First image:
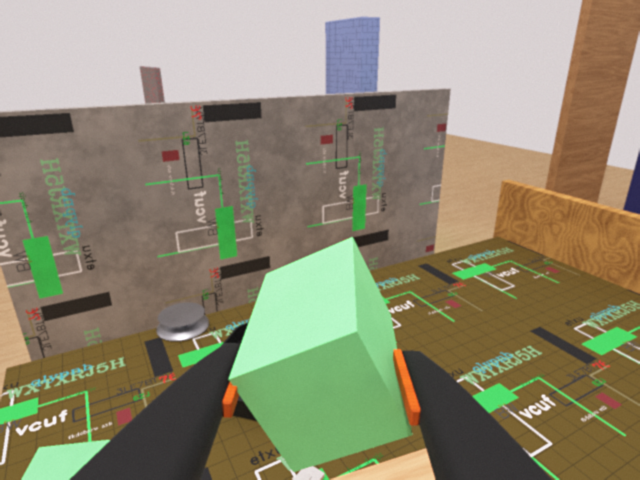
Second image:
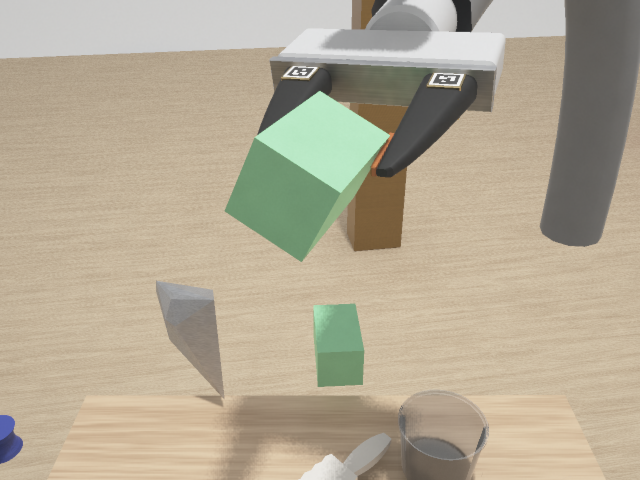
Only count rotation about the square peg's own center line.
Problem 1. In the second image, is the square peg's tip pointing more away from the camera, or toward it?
Toward
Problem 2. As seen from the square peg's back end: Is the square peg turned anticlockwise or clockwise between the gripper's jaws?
Anticlockwise
